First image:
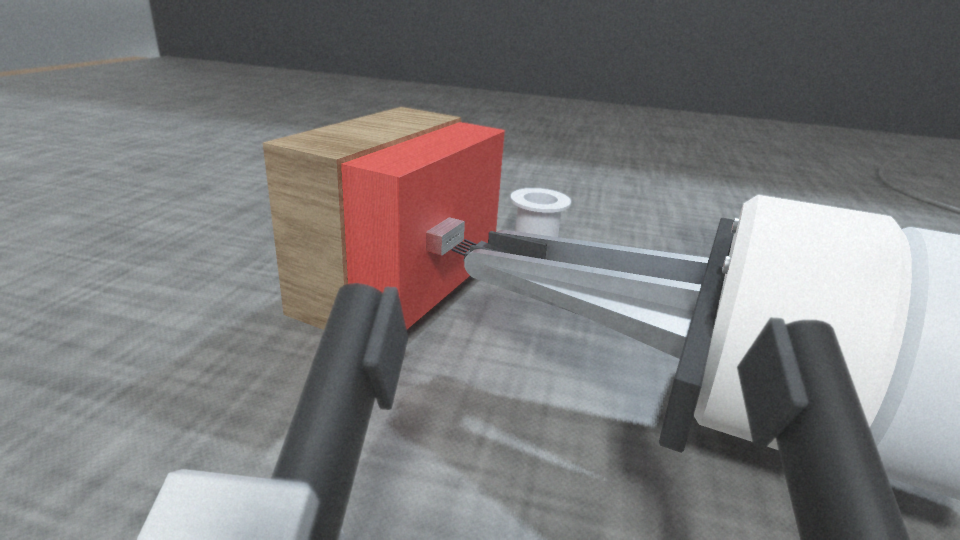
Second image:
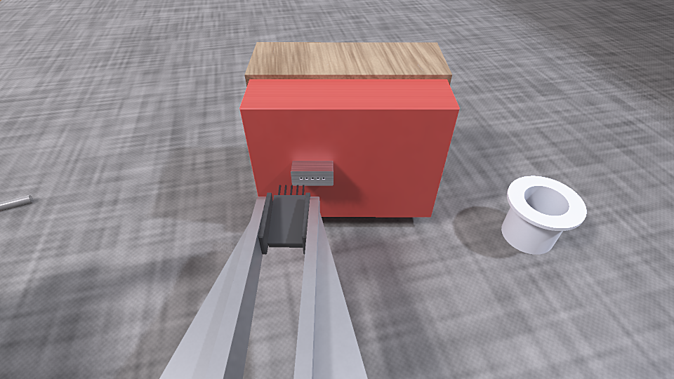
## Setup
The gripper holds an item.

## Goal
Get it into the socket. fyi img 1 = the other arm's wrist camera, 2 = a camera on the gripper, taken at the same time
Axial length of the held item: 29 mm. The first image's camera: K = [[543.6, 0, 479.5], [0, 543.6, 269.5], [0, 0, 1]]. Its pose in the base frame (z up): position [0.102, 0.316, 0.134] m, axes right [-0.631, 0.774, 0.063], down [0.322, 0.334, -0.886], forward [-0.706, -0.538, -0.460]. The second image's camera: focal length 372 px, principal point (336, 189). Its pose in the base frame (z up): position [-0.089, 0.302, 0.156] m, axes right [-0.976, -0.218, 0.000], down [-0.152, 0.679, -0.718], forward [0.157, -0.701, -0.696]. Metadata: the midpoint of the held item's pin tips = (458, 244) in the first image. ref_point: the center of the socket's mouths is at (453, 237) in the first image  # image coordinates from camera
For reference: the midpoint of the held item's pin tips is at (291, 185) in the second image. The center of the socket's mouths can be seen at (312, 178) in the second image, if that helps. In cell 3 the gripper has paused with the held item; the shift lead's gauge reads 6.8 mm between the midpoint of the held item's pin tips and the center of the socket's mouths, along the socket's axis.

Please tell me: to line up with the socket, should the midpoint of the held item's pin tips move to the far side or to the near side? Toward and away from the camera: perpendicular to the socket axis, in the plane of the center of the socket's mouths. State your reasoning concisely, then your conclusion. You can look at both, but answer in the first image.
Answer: The first image: tip at (458, 244), socket at (453, 237)
The second image: tip at (291, 185), socket at (312, 178)
Let g be the gap along the axis, d the offset away from the first image's camera, and s the offset downward in the first image
s ≈ 2.0 mm
In the first image it looks 2.5 mm out along the axis: 0.9 g + 0.43 d = 2.5
In the second image it looks -8.6 mm across the axis (right is positive): 0.93 d - 0.37 s = -8.6
Solving: g = 6.8 mm, d = -8.5 mm
So: far side

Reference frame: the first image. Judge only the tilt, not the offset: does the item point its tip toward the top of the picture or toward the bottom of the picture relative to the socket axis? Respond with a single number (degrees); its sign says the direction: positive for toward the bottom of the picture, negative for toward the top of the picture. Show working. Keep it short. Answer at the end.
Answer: Tip at (458, 244)
10 mm back along its center line: (480, 254)
If it were straight, that would be at (481, 250)
The difference has a component of 3.4 px toward the bottom of the picture
At about 2.62 px/mm, that's 3.4 / 2.62 = 1.3 mm
Its rear end leans asin(1.3 / 10) = 7° that way, so its tip points toward the top of the picture
So: -7

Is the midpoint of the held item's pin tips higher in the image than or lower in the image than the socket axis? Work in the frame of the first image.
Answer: lower

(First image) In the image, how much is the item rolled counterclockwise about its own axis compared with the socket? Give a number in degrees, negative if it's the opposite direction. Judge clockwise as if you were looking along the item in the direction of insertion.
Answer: 0

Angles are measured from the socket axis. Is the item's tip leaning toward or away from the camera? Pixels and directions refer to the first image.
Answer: It's leaning toward the camera.

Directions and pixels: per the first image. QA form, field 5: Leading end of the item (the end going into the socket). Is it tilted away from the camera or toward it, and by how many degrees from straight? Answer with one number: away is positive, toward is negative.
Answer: -4°

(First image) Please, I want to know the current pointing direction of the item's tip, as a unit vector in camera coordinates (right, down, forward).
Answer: [-0.87, -0.38, 0.30]

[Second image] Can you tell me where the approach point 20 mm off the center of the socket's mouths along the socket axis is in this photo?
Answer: (310, 211)

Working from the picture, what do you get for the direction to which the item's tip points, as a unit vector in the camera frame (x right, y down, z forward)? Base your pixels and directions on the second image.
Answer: [0.00, -0.79, 0.61]

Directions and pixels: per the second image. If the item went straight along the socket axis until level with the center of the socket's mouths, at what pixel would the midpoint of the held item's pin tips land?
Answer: (293, 175)

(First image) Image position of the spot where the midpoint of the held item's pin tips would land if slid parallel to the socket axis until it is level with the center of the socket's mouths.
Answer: (443, 240)

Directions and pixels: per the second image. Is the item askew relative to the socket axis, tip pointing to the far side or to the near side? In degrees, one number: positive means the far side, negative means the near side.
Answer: -8

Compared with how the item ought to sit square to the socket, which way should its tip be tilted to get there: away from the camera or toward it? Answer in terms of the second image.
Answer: Away from the camera
